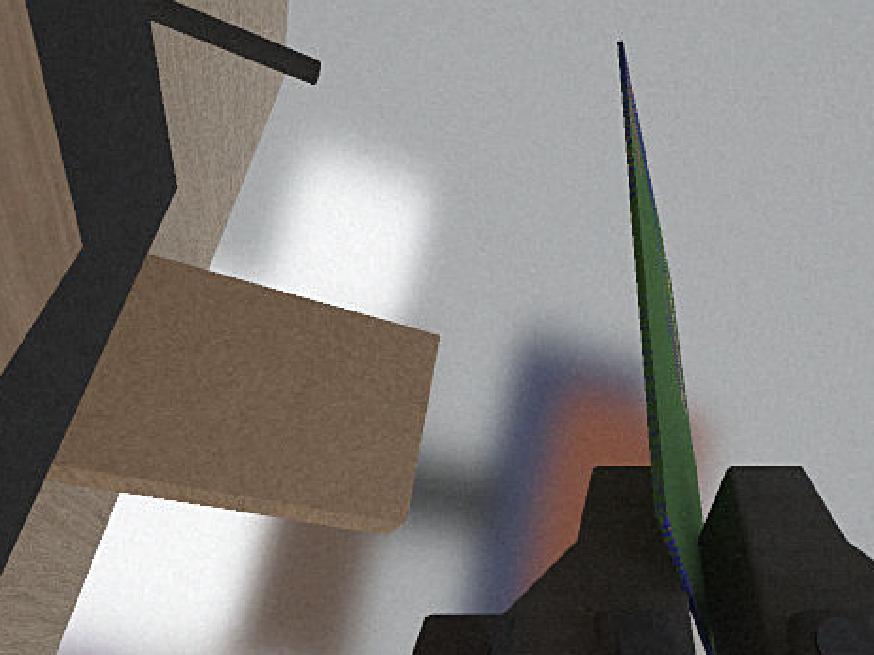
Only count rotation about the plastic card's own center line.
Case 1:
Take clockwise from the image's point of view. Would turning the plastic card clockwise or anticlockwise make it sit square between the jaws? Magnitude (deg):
clockwise, 17°

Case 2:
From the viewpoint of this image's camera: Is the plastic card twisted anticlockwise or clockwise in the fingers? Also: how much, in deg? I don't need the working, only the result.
anticlockwise, 17°

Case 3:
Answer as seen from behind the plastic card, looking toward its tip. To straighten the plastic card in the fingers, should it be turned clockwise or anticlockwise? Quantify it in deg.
clockwise, 17°

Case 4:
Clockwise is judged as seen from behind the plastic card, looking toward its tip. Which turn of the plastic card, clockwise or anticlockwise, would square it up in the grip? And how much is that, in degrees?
clockwise, 17°
